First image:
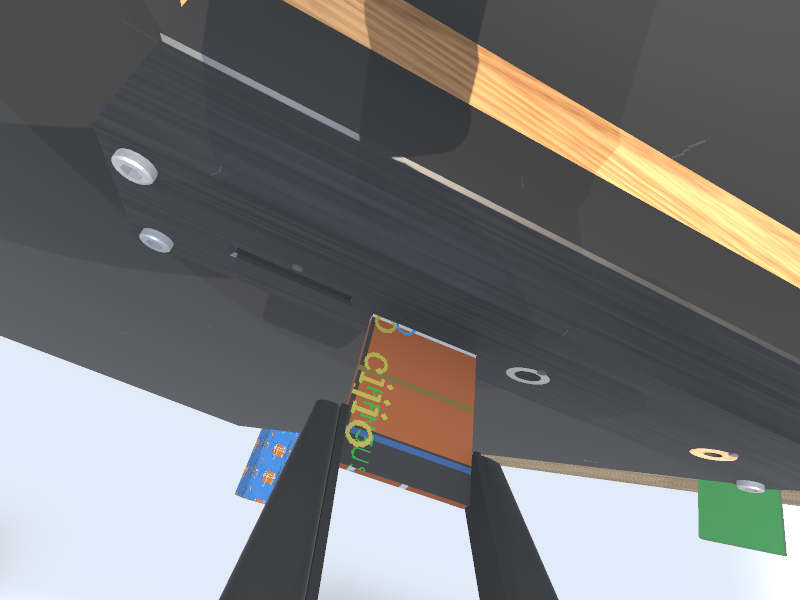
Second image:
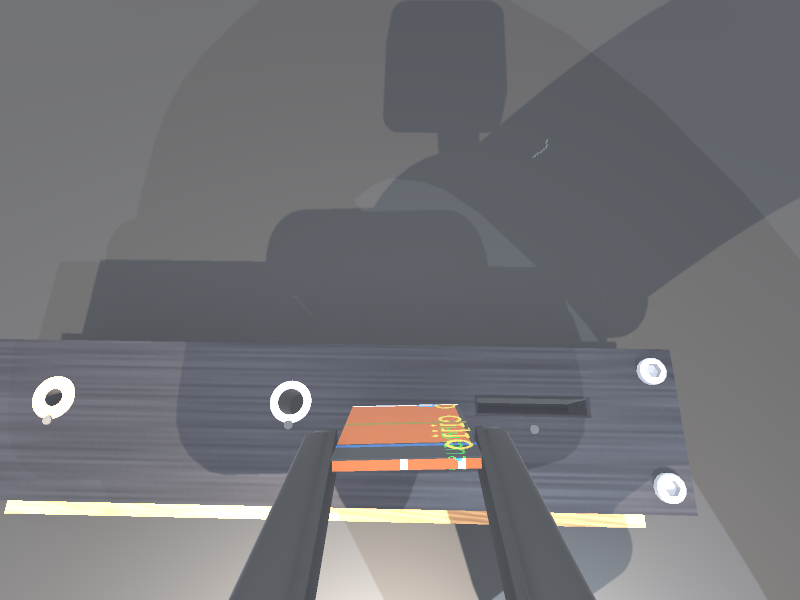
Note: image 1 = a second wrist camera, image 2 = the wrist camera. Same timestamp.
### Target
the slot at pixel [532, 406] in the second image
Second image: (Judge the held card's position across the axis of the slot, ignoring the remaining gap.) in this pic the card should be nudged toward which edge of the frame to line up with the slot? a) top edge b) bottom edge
a
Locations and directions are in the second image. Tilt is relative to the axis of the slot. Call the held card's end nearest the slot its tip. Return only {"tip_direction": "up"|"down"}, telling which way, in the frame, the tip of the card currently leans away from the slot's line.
{"tip_direction": "up"}
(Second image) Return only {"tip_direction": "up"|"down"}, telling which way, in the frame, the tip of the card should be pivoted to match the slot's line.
{"tip_direction": "down"}
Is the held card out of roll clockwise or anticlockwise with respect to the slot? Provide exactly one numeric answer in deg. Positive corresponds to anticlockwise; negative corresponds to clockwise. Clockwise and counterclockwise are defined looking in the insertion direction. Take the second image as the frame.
2.3
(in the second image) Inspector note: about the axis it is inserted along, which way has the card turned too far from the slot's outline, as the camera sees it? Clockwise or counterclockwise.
counterclockwise
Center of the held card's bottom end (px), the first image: (423, 336)
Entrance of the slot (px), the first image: (294, 277)
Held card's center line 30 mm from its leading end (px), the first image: (402, 473)
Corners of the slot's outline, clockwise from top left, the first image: (233, 247), (353, 298), (349, 304), (233, 255)
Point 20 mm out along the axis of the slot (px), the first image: (253, 368)
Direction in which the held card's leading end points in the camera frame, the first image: [0.15, -0.69, 0.70]
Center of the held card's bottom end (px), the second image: (405, 409)
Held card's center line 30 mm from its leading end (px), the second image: (406, 459)
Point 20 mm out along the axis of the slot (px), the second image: (560, 397)
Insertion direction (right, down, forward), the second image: [0.01, 0.31, 0.95]
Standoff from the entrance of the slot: 2 mm
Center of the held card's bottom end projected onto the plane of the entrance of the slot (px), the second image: (405, 409)
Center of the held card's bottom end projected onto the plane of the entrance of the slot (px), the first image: (425, 330)
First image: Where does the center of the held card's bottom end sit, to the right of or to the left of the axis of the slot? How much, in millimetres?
Right, 29 mm
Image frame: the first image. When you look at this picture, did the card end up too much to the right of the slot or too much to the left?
right
